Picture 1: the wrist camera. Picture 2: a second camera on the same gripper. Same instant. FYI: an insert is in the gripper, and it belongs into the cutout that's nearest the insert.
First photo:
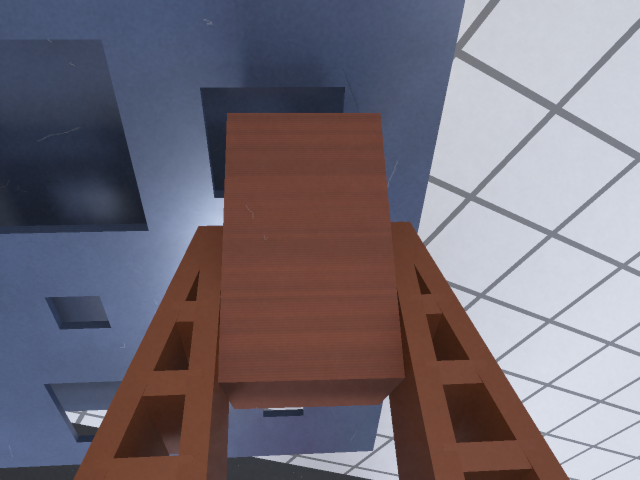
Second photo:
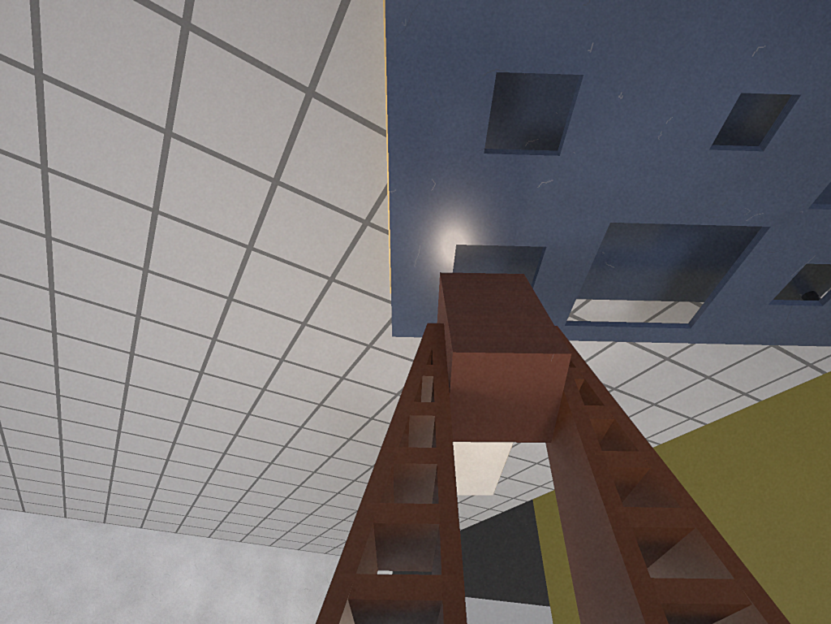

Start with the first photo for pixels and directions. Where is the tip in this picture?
(302, 154)
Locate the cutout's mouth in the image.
(274, 146)
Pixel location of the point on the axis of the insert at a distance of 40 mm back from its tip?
(308, 370)
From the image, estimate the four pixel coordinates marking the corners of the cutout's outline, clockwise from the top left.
(199, 87), (345, 86), (337, 195), (214, 198)
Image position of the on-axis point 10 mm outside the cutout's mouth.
(275, 177)
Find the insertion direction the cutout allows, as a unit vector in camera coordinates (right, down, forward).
[-0.06, -0.71, 0.70]
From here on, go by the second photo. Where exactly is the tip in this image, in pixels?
(478, 310)
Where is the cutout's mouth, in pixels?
(494, 278)
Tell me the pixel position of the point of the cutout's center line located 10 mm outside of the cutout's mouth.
(497, 301)
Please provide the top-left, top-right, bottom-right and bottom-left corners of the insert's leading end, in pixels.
(439, 272), (524, 273), (513, 345), (435, 344)
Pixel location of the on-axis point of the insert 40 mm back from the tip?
(502, 390)
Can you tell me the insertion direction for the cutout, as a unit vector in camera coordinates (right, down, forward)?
[0.01, -0.75, 0.66]
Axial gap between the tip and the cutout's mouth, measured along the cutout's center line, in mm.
9 mm
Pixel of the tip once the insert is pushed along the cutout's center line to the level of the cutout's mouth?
(475, 288)
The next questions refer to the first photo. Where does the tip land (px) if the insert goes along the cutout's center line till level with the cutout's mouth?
(300, 124)
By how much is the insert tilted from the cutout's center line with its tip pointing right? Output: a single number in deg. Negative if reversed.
1
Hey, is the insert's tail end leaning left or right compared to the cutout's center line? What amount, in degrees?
Left, 1 deg
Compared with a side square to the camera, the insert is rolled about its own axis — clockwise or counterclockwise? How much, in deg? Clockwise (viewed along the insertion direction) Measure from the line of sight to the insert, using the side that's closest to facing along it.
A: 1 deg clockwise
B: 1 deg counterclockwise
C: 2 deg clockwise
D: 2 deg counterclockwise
C
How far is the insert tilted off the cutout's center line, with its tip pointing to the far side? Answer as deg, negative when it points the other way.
-21
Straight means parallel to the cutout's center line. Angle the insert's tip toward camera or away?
away
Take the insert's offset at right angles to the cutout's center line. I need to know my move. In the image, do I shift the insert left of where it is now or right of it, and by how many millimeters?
Left of it, 5 mm
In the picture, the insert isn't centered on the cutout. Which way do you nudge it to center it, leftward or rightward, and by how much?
Leftward, 5 mm
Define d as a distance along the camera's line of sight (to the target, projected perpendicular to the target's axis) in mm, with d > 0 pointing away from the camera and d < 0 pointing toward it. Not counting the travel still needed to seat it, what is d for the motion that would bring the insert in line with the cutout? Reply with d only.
5
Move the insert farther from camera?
Yes
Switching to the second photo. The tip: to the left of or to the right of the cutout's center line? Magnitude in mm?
Left, 6 mm
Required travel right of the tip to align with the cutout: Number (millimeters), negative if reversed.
6
